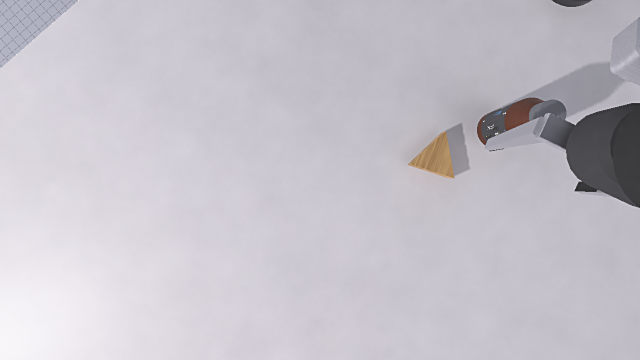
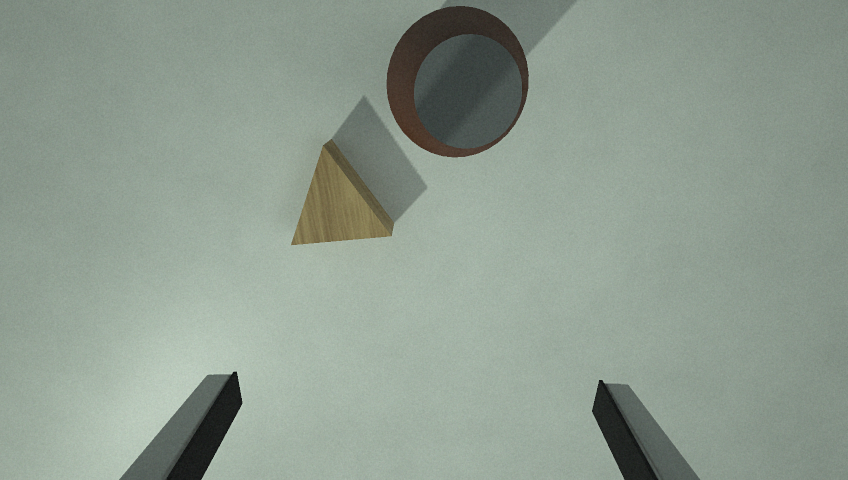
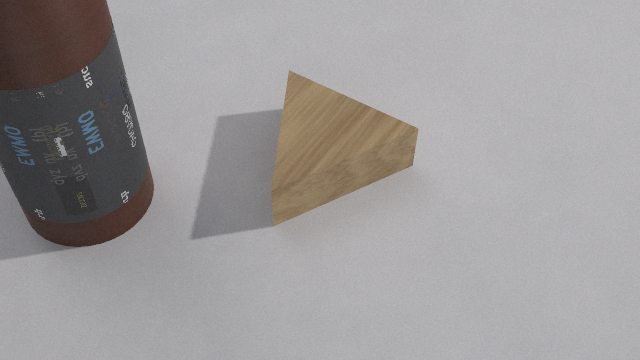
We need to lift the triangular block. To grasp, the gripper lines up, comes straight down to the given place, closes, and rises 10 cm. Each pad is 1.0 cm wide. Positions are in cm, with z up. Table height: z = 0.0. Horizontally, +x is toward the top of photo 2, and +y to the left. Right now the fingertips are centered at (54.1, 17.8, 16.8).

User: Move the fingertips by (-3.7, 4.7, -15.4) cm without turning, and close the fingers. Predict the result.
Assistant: The fingers miss it, and close on air.

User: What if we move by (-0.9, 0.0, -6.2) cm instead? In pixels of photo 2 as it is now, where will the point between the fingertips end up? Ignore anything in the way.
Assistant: (421, 295)

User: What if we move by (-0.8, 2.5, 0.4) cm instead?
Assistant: (313, 427)

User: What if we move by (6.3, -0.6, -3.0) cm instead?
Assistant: (441, 108)

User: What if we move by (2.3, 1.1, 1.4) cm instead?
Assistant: (358, 351)

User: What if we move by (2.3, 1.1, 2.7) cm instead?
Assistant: (349, 397)

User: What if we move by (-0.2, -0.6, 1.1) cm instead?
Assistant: (446, 433)

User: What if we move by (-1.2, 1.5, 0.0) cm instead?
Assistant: (358, 427)
